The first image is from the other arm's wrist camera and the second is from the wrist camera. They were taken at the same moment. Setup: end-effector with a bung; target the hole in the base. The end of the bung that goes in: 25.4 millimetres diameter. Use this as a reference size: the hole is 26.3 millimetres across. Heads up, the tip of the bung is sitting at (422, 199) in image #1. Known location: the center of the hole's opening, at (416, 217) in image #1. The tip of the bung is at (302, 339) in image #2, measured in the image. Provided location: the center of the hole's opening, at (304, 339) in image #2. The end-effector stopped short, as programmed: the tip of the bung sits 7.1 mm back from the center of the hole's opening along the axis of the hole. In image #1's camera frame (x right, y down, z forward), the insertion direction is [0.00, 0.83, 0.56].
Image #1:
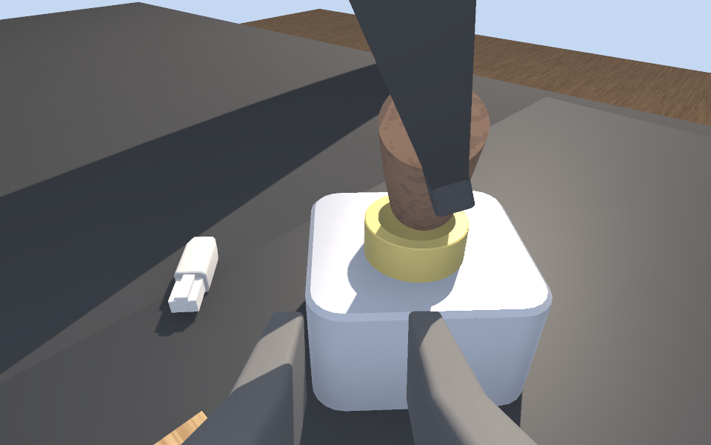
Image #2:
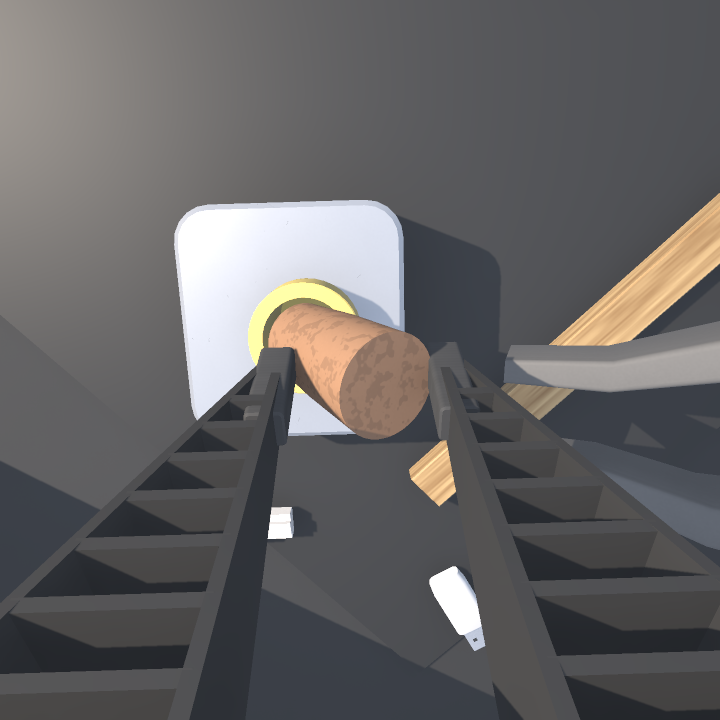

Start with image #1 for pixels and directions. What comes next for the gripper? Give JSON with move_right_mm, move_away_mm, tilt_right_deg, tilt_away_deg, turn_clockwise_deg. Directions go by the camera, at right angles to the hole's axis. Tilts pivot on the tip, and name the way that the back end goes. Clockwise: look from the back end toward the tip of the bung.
{"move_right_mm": -1.6, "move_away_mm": -0.3, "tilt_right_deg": -1, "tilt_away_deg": 33, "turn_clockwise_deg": 0}
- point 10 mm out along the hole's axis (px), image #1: (418, 192)
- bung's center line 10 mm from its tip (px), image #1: (424, 185)
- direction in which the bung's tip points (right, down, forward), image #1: [0.08, 0.39, 0.92]
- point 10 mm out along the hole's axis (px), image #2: (301, 346)
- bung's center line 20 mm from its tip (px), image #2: (336, 358)
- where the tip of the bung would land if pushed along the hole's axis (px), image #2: (304, 334)
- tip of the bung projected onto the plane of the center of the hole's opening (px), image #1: (421, 217)
